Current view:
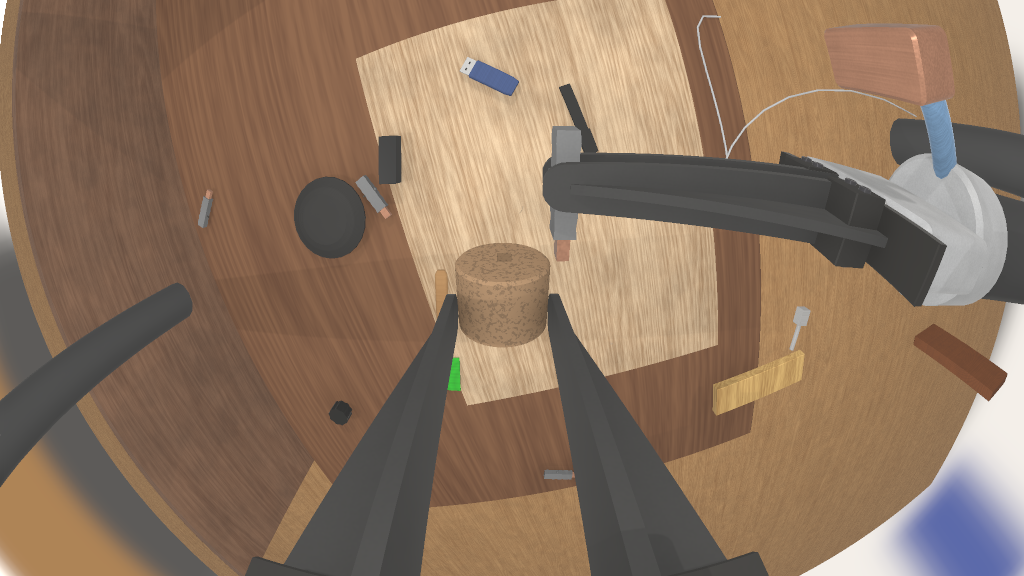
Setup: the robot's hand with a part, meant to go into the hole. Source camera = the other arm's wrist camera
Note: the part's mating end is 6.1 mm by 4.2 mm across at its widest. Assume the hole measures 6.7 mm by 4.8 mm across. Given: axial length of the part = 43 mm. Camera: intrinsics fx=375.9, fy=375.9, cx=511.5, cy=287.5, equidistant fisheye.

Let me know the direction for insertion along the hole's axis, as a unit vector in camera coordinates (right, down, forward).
[-0.01, 0.87, 0.50]
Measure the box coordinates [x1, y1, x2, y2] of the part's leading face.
[553, 252, 569, 261]
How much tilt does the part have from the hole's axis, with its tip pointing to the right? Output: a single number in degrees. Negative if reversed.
1
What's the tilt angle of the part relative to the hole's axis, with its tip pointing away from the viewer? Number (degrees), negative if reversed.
2
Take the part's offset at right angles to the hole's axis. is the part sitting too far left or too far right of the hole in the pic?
too far right
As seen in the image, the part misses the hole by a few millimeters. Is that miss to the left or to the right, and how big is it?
To the right, 19.1 mm
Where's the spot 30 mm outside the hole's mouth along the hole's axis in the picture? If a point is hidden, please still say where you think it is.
(504, 168)
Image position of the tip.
(561, 257)
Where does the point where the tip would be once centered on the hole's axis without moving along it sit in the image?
(504, 256)
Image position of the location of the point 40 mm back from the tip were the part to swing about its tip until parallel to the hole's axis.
(568, 137)
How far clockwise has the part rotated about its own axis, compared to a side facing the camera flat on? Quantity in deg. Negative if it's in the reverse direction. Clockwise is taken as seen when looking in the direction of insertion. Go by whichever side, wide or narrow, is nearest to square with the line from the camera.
-10
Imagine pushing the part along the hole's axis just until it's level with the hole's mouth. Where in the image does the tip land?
(561, 258)
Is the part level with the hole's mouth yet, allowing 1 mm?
yes
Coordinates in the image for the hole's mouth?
(504, 257)
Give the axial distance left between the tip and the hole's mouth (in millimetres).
0.3 mm
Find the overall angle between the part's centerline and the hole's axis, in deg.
3°
